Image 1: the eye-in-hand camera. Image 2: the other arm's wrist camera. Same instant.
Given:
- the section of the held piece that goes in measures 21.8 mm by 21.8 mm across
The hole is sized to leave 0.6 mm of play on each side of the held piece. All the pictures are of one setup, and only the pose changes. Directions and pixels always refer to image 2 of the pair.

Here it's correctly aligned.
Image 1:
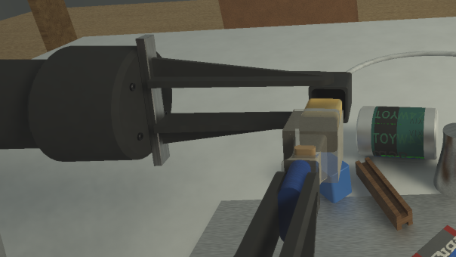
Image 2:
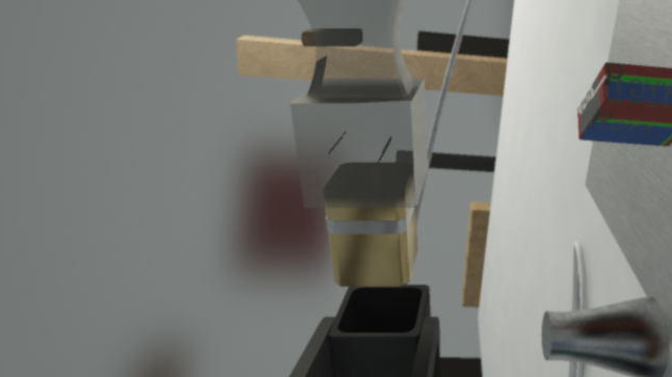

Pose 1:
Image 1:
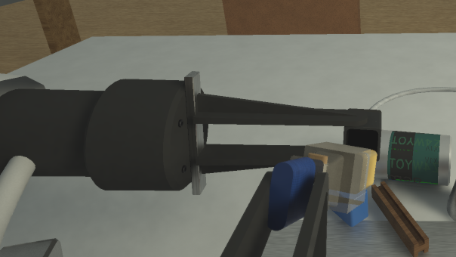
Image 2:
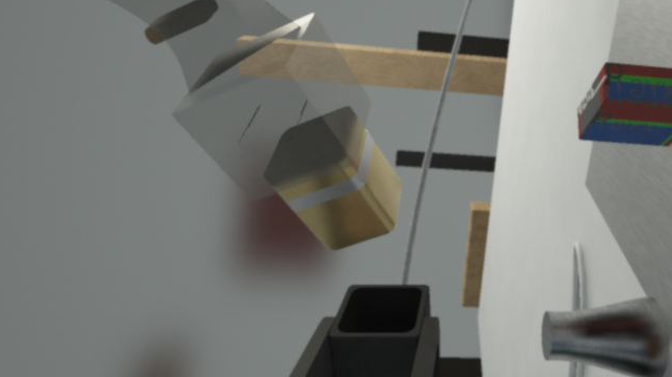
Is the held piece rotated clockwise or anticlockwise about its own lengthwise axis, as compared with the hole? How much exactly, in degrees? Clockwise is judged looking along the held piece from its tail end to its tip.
clockwise, 0.8°
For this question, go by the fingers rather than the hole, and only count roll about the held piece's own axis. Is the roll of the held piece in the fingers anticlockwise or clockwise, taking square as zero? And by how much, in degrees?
clockwise, 6.6°

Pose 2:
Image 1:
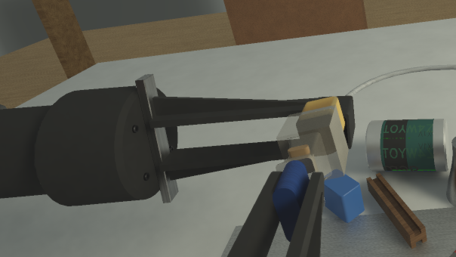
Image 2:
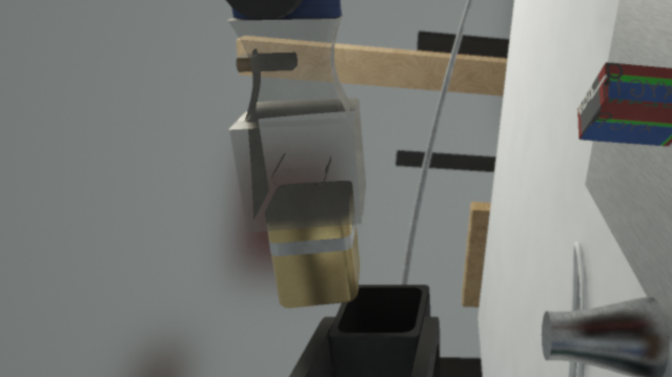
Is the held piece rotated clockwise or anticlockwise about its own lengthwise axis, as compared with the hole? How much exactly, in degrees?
anticlockwise, 10.1°
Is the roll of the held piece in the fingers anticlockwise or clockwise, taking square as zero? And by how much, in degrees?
anticlockwise, 14.5°
